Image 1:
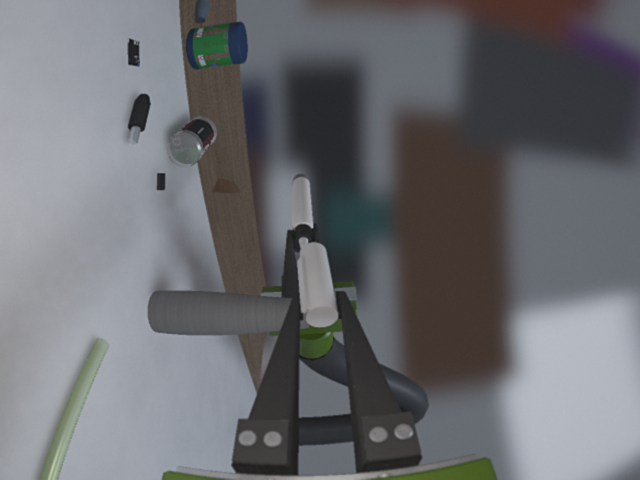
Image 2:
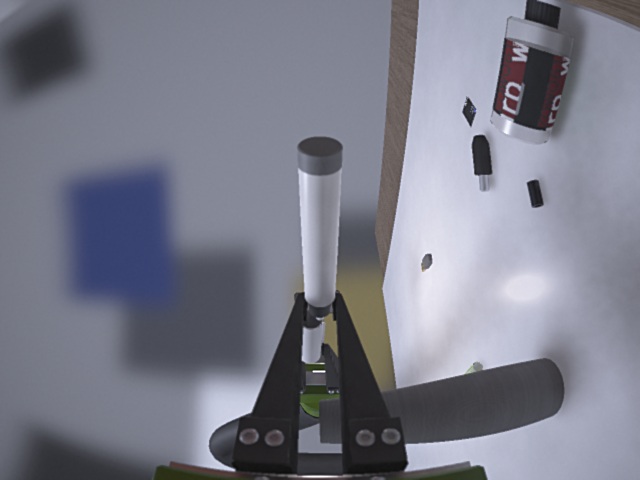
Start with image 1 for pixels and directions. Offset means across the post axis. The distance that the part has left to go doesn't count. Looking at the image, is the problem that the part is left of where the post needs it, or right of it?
It's right of it.
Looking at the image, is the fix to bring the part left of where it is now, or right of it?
The fix is to bring it left.
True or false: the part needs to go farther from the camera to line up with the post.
True
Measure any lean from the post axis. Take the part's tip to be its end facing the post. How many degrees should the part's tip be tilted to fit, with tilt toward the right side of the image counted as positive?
2°
